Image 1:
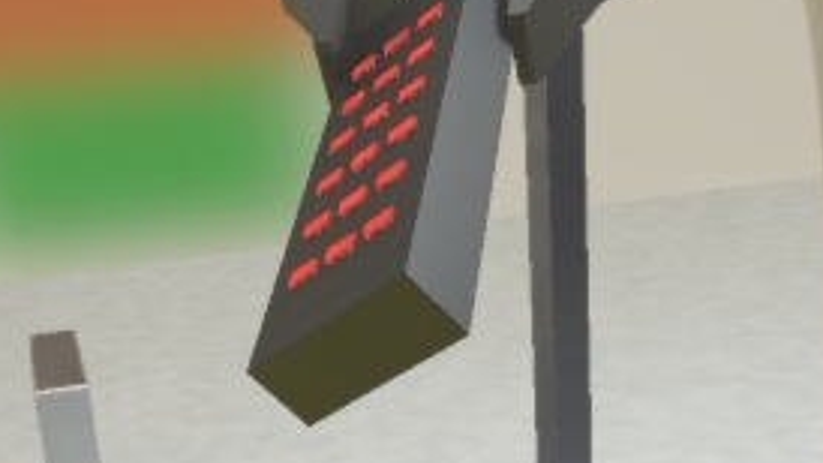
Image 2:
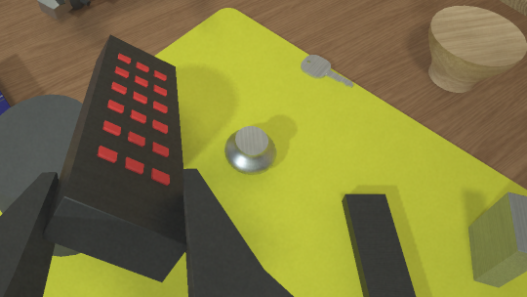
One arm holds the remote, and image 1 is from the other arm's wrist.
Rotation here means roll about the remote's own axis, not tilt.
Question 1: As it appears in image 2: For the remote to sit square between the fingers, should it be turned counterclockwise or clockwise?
Counterclockwise

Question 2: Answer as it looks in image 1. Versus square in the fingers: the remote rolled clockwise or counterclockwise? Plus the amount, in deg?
Counterclockwise, 29.4°

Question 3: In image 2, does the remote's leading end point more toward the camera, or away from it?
Away
